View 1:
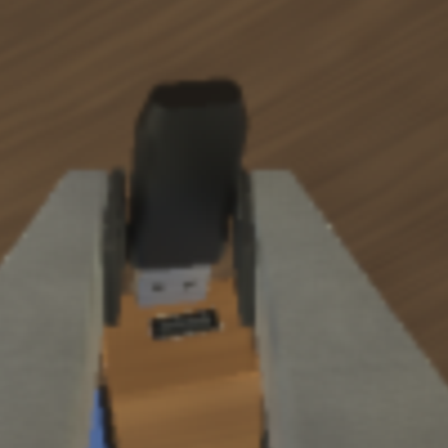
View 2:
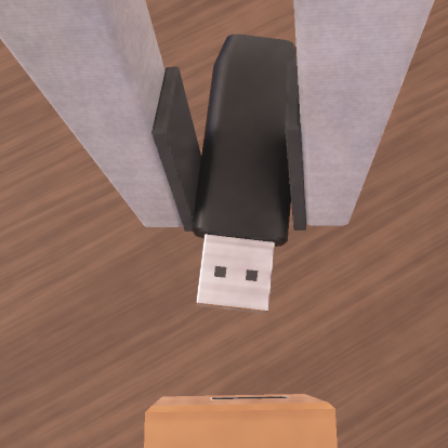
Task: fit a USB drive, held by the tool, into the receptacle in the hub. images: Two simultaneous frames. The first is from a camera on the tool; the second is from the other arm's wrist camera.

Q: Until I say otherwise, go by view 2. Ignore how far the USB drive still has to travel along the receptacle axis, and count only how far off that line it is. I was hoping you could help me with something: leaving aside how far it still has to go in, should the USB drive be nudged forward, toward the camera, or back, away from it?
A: back
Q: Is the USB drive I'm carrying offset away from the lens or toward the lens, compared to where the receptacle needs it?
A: It's offset toward the lens.
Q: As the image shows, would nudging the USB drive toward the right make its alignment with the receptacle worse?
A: No
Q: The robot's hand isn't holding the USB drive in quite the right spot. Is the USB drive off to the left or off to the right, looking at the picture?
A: It's off to the left.
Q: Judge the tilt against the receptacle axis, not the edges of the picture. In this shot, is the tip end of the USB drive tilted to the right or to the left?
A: It's tilted to the left.
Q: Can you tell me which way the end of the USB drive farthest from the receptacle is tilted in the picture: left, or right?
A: Right
